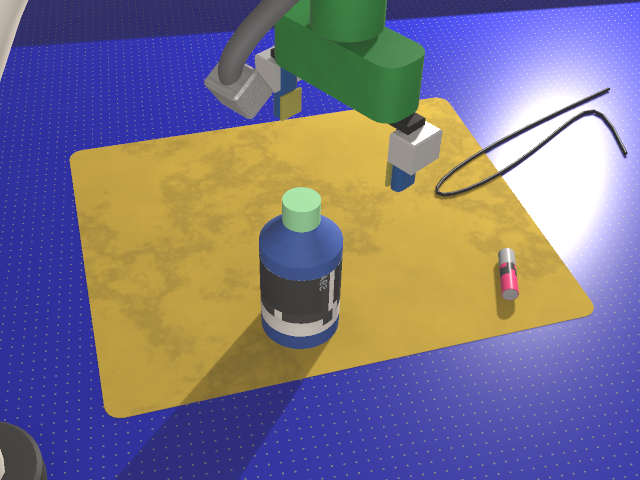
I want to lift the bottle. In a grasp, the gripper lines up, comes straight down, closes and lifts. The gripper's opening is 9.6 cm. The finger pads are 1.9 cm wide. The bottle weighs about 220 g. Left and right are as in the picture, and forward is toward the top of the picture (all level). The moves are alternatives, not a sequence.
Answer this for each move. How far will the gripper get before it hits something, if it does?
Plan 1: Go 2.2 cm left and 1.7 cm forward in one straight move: All the way
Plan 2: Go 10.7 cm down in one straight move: About 8.5 cm
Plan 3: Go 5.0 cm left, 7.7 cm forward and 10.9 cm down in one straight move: About 10.3 cm
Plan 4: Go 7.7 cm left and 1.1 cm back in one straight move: All the way
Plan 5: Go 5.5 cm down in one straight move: All the way
